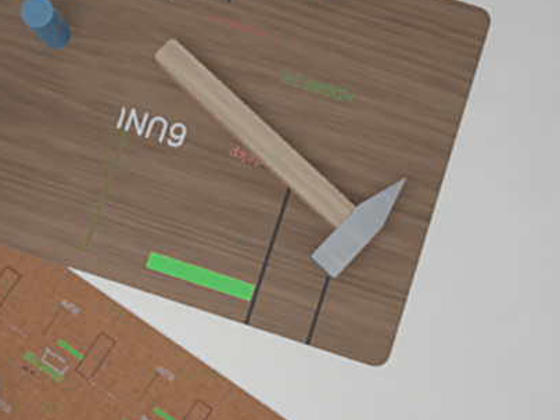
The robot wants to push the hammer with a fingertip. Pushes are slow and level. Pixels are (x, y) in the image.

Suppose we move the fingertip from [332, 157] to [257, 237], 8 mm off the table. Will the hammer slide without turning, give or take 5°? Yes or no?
No
